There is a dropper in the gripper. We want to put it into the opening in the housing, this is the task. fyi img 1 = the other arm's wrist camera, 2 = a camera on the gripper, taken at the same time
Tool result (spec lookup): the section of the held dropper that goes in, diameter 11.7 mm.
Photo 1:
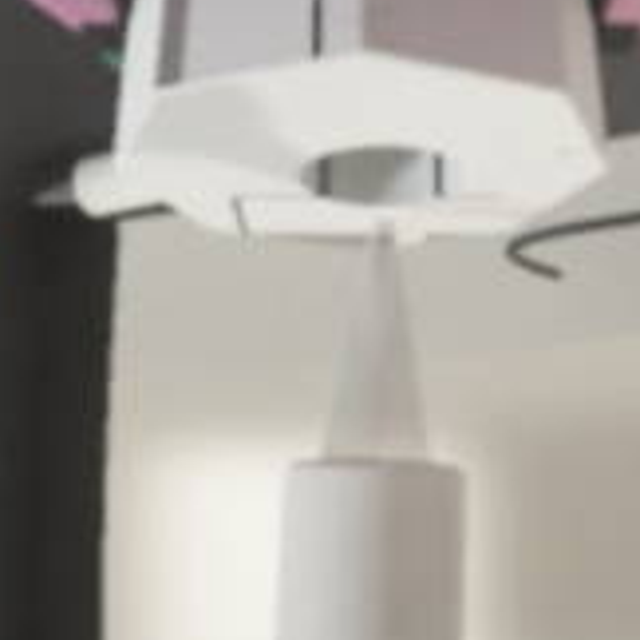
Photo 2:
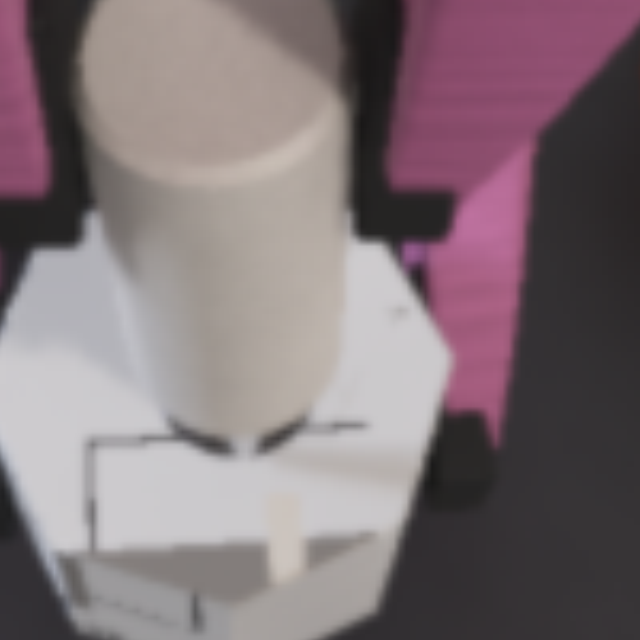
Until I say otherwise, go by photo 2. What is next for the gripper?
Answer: Tilt the dropper's tail end 2° to the right, pivoting on its tip. Move the dropper 8.2 mm further from the camera. Then push it straight in.
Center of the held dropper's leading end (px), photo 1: (383, 221)
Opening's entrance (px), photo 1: (381, 178)
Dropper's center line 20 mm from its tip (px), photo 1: (377, 397)
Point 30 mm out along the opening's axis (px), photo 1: (383, 464)
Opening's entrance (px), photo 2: (236, 383)
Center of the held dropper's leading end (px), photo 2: (245, 446)
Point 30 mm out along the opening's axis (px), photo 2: (237, 259)
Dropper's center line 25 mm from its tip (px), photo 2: (237, 353)
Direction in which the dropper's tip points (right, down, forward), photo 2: [0.07, 0.49, 0.87]
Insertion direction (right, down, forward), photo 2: [0.03, 0.49, 0.87]
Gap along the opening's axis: 1.9 mm
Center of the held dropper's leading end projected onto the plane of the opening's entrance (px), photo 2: (245, 453)
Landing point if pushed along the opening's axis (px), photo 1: (383, 205)
